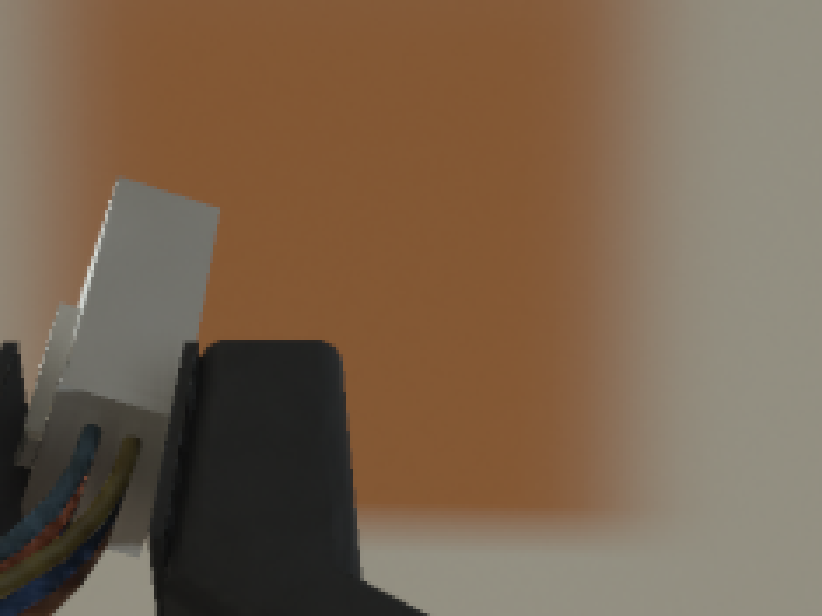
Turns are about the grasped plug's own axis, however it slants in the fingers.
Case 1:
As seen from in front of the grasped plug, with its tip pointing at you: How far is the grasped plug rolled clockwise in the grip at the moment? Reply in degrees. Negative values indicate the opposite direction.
-20.3
